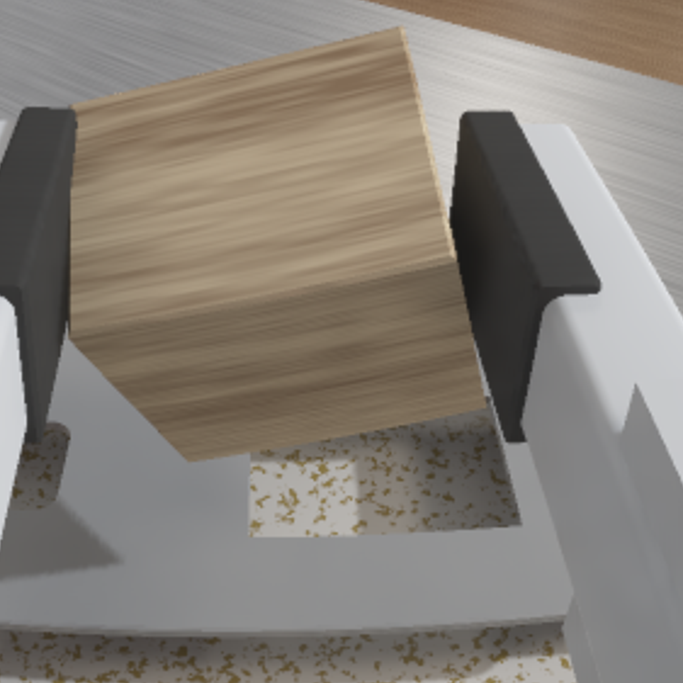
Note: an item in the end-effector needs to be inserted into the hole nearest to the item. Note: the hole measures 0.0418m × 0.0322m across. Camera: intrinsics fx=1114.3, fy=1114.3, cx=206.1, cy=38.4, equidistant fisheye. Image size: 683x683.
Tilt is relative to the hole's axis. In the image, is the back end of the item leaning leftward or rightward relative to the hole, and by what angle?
Leftward, 10.5°

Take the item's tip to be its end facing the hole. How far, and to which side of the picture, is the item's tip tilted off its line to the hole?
10.5° to the right

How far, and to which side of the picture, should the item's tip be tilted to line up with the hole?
10.5° to the left

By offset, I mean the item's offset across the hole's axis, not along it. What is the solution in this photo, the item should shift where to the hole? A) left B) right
B

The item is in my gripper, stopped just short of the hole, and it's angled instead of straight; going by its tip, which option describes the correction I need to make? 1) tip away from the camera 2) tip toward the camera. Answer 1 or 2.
2

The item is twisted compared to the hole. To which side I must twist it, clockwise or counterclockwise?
Clockwise

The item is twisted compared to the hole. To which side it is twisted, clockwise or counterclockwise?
Counterclockwise

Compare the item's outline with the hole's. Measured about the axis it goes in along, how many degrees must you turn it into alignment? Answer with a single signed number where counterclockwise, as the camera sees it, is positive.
-1.5 degrees

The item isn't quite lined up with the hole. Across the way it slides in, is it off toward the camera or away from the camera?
toward
